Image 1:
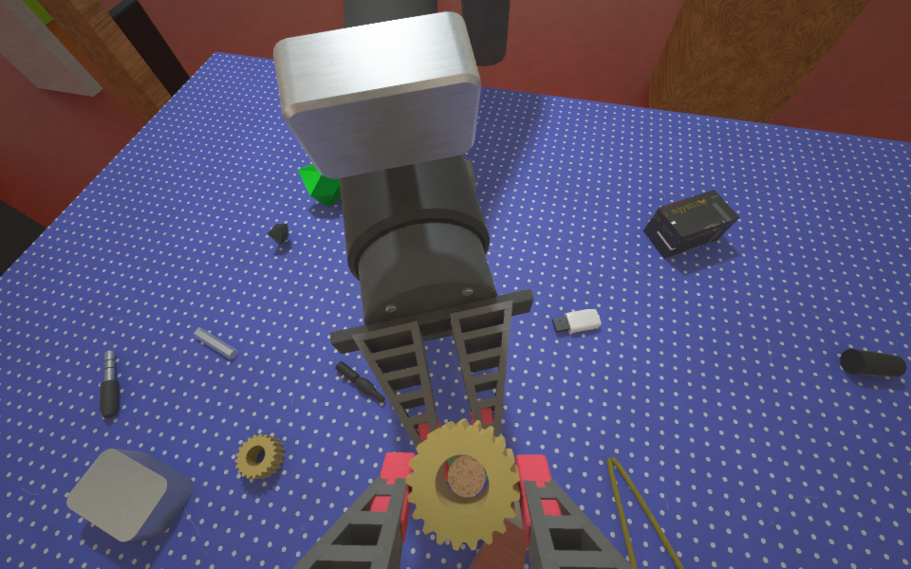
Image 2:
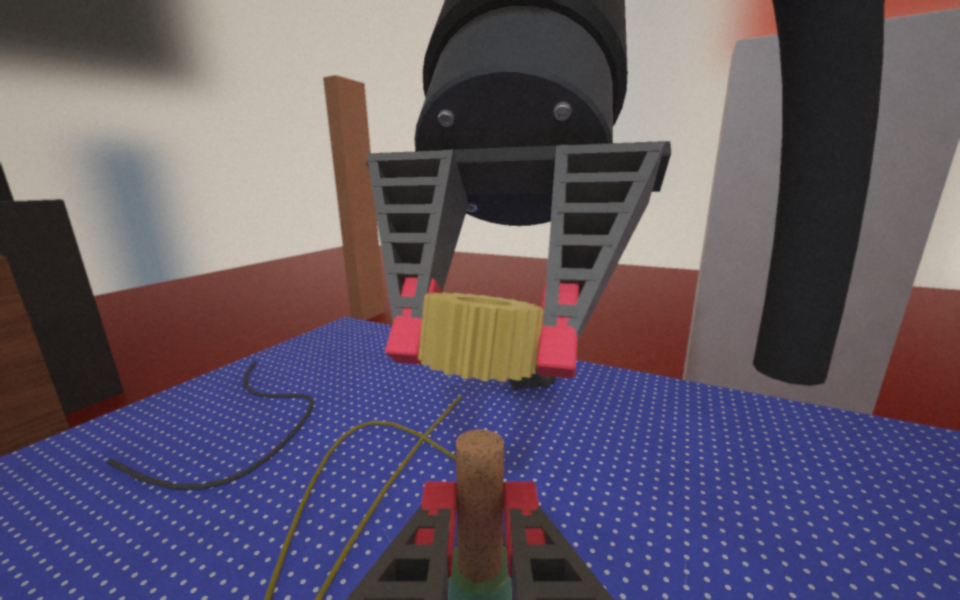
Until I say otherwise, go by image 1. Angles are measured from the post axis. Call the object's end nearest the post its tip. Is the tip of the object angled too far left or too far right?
Too far right
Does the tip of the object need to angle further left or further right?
Further left
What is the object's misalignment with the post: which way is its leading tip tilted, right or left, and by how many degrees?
Right, 5 degrees
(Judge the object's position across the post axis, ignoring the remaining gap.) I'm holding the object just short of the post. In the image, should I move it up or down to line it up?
down
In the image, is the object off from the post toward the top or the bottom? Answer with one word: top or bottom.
top
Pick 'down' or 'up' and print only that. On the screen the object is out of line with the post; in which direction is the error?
up
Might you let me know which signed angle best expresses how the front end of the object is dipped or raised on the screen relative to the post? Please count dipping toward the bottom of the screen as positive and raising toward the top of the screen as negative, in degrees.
-7°
